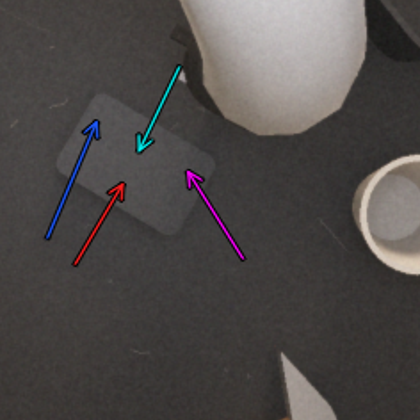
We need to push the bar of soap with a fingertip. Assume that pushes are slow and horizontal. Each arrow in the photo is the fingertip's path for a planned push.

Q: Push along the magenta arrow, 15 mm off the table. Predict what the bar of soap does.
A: It slides, and turns counterclockwise by about 10° (seen from above).
